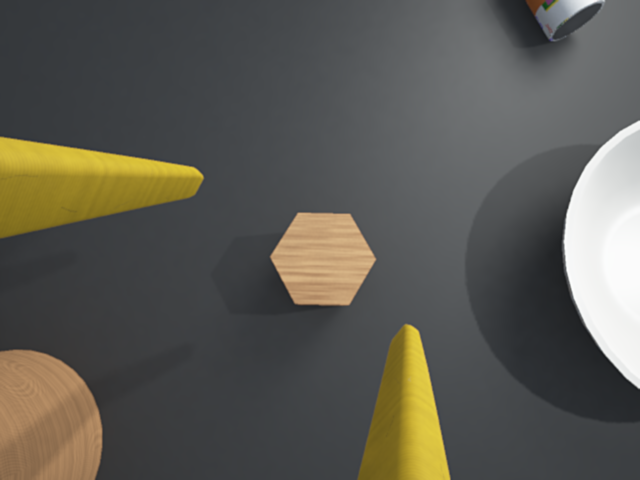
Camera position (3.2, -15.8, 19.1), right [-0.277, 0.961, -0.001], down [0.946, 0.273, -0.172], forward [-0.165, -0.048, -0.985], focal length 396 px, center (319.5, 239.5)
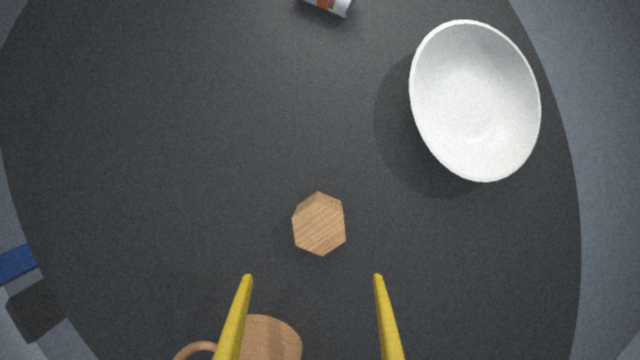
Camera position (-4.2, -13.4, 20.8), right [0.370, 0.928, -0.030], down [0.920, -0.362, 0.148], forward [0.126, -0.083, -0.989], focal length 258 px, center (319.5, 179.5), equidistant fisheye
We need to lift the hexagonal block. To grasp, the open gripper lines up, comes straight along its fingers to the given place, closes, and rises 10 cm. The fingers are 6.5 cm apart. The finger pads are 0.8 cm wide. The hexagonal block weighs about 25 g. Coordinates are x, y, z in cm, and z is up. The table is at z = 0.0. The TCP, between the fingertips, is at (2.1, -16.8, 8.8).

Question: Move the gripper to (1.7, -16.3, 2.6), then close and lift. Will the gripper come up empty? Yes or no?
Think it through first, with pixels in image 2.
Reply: Open fingertips: (277, 231) and (364, 230)
Their height above the table: 2.6 cm
Way in: clear.
The fingers overlap it by 1.3 cm from their tips.
Width at the pads: 3.5 cm
Once gripped, the pads press on it head-on.
Weight: about 25 g
Center of mass: (319, 221)
The pads can hold that.
Answer: No

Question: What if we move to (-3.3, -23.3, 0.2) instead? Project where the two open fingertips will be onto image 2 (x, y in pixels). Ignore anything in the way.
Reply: (193, 195) and (260, 195)

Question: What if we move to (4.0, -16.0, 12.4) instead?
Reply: (267, 344) and (413, 340)

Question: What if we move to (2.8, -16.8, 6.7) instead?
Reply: (266, 270) and (371, 269)

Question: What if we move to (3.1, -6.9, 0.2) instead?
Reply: (392, 196) and (460, 193)

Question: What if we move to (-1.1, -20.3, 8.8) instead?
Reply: (177, 243) and (286, 248)

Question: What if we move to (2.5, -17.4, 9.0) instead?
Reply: (244, 288) and (364, 289)

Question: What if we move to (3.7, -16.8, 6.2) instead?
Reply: (273, 277) and (373, 276)
